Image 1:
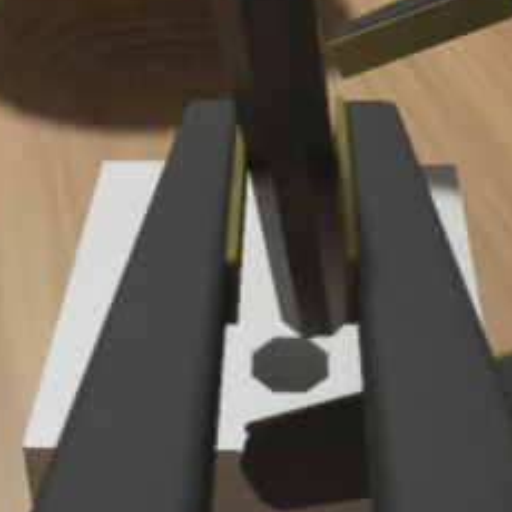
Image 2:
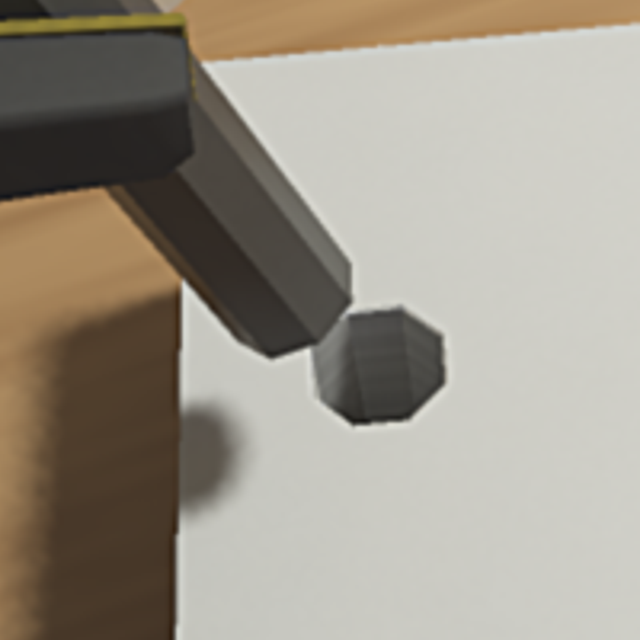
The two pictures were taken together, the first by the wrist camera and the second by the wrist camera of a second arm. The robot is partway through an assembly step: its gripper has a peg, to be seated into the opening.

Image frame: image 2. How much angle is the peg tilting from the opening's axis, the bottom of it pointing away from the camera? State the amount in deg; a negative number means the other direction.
-8
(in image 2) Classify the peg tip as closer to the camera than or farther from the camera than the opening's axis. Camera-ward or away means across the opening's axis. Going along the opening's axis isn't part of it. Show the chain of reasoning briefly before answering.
Image 2: bottom at [294, 302], opening at [377, 364]
Image 1: bottom at [316, 304], opening at [290, 363]
Let g be the gap along the axis, d the offset away from image 2's camera, and s the offset to the right in image 2
s ≈ -4.7 mm
In image 2 it looks 4.8 mm out along the axis: 0.54 g + 0.84 d + 0.03 s = 4.8
In image 1 it looks 6.5 mm out along the axis: 0.72 g - 0.06 d + 0.69 s = 6.5
Solving: g = 13.3 mm, d = -2.7 mm
Final answer: closer
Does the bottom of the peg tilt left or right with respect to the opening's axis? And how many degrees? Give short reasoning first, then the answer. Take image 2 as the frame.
Bottom at [294, 302]
20 mm back along its center line: [134, 104]
If it were straight, that would be at [251, 103]
The difference has a component of 118.4 px left
At about 17.9 px/mm, that's 118.4 / 17.9 = 6.6 mm
Its top leans asin(6.6 / 20) = 19° that way, so its bottom points right
Final answer: right, 19 degrees
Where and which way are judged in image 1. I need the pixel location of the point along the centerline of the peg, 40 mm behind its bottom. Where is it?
[279, 85]
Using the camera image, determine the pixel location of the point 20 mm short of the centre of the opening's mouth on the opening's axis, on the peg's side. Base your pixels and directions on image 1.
[290, 234]
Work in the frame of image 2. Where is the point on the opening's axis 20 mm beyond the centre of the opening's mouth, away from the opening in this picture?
[350, 195]
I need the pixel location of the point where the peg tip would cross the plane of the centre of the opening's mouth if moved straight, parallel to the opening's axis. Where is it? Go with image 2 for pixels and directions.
[317, 408]
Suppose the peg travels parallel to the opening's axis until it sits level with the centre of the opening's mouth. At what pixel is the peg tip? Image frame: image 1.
[315, 389]
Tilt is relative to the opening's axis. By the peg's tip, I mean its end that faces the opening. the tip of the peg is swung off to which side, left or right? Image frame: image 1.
right
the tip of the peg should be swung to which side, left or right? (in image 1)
left
